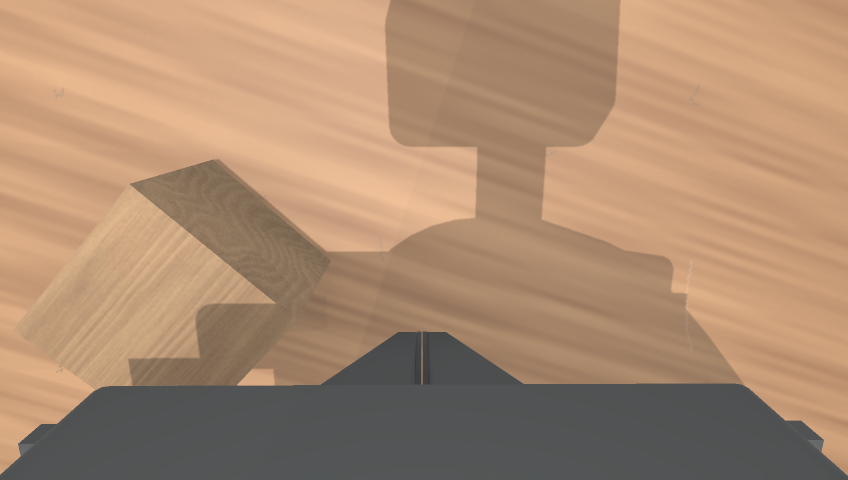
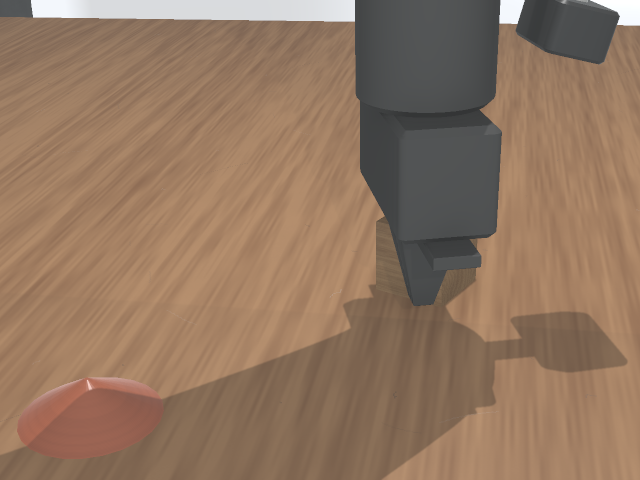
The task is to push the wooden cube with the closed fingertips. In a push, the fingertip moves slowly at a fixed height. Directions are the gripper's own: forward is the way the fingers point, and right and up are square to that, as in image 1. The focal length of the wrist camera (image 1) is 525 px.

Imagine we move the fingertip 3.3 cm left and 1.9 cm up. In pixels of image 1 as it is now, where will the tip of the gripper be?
(281, 278)

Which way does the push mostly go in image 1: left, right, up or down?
left

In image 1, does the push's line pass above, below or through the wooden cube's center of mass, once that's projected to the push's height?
Above it

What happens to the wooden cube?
It slides, and turns counterclockwise by about 30° (seen from above).
